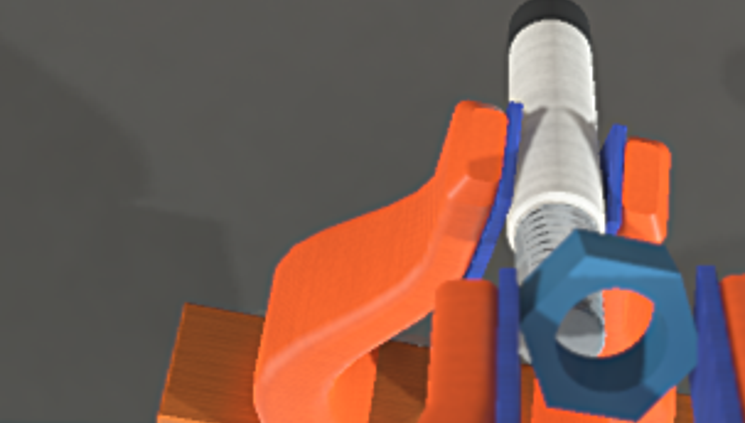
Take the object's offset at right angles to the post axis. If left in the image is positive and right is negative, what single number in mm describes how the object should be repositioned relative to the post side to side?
+4.3 mm
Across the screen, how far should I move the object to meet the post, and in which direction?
4.3 mm to the left
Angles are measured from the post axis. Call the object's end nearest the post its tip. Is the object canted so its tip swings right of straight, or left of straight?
Left
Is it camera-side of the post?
Yes.
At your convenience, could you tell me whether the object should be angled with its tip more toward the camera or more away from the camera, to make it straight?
Toward
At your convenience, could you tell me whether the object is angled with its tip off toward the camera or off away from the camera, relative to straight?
Away
